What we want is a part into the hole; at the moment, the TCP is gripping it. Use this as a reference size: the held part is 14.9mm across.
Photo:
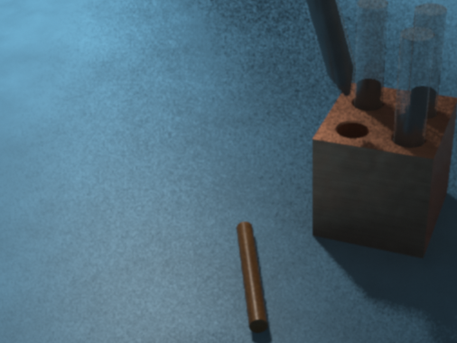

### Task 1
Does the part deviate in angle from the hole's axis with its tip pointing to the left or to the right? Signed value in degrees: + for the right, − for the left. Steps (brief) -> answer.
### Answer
Tip at x=347, y=95
30 mm back along its center line: x=332, y=41
If it were straight, that would be at x=348, y=37
The difference has a component of 16.2 px to the left
At about 2.16 px/mm, that's 16.2 / 2.16 = 7.5 mm
Its rear end leans asin(7.5 / 30) = 14° that way, so its tip points to the right
Answer: 14
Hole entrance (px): x=353, y=129
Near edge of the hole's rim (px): x=352, y=137
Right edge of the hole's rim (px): x=368, y=129
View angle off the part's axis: 58 degrees
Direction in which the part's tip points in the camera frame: [0.30, 0.73, 0.61]
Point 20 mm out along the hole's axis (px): x=354, y=93
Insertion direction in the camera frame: [0.05, 0.80, 0.60]
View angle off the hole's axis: 59 degrees
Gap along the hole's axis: 17.9 mm
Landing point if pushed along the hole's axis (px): x=346, y=126
